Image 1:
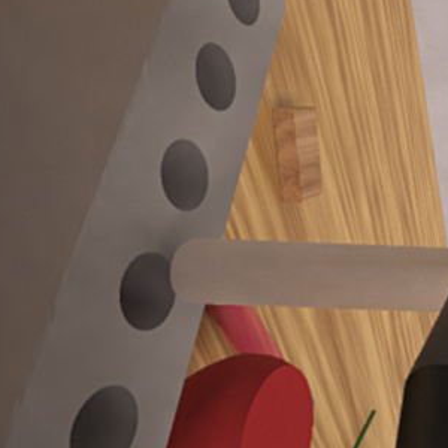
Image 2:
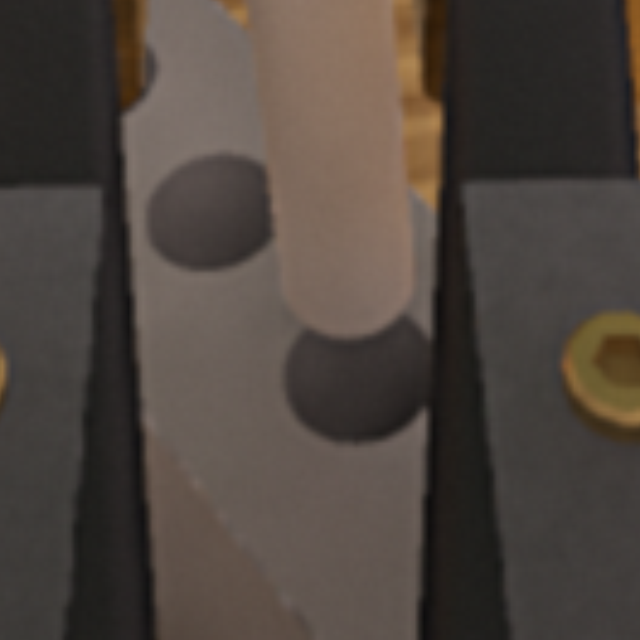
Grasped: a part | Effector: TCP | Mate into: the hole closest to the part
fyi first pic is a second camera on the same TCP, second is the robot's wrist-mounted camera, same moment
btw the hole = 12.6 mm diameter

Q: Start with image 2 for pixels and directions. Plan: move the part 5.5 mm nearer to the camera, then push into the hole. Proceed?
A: Not yet. Tilt the part's rear end 3 degrees to the left, pivoting on its leading end. Then make that move, and guide it straight in.
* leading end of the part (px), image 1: [189, 270]
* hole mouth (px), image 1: [149, 291]
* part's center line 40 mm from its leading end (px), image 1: [431, 279]
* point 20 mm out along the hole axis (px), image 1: [276, 291]
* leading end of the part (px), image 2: [349, 284]
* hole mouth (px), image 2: [359, 371]
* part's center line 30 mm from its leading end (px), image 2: [320, 14]
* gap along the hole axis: 3.3 mm
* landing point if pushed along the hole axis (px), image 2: [353, 311]
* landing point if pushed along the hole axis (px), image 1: [169, 270]
